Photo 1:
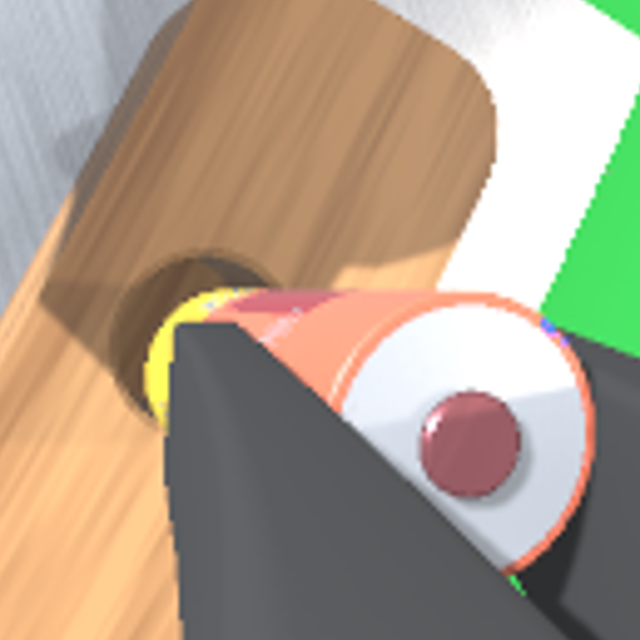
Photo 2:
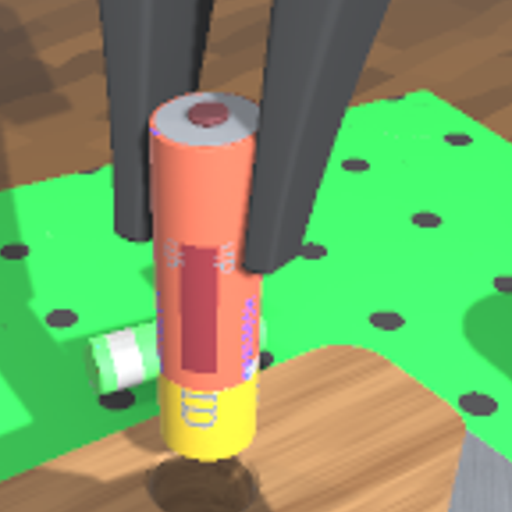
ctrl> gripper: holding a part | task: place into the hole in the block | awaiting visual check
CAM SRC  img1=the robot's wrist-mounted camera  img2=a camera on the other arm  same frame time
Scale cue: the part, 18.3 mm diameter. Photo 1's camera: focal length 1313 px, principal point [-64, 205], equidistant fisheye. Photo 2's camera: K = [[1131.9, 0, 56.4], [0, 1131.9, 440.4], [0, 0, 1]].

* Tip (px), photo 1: [229, 375]
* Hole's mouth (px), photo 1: [205, 346]
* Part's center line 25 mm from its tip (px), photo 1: [290, 393]
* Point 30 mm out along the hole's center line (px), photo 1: [270, 376]
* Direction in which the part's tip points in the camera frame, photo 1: [0.00, 0.06, 1.00]
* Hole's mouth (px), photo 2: [202, 481]
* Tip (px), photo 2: [207, 428]
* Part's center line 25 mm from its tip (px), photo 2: [207, 325]
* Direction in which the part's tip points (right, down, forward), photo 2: [0.09, 0.72, 0.68]
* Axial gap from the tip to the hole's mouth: 12.3 mm
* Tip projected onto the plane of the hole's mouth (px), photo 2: [206, 475]
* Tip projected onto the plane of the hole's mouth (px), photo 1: [205, 363]
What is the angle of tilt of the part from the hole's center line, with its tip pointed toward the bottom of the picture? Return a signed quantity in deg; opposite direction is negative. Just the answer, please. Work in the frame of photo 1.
2.9
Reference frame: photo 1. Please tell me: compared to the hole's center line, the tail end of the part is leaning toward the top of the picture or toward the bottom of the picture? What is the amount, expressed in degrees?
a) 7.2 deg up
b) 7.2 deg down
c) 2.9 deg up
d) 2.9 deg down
c
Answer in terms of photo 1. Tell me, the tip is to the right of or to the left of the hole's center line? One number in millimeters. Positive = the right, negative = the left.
0.0
